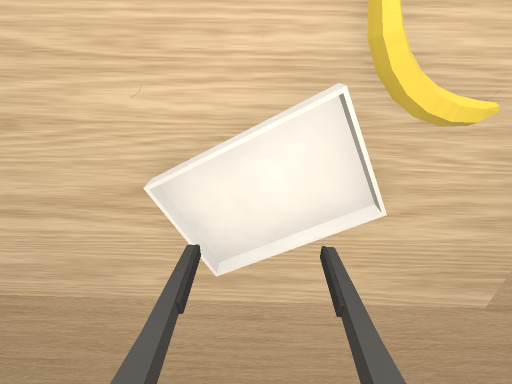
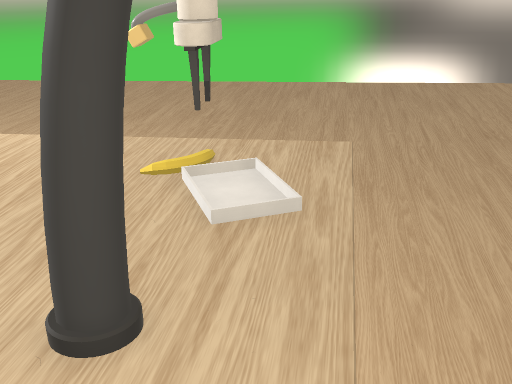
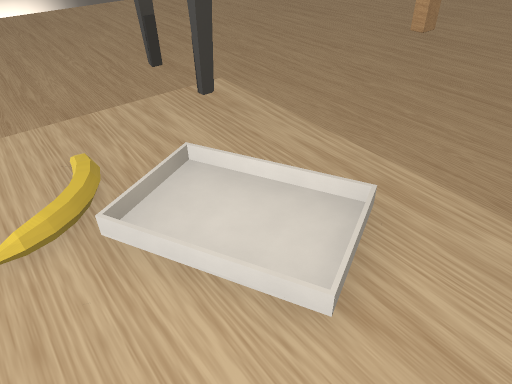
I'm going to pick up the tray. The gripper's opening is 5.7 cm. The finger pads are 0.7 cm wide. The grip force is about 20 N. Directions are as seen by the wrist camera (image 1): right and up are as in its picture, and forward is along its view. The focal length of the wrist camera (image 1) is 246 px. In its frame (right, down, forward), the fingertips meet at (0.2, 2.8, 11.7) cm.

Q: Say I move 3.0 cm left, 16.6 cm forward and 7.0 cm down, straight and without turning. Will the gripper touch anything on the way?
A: No

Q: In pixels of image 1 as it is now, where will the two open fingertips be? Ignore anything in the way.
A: (207, 276) and (256, 277)

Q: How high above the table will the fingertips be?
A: 3.1 cm
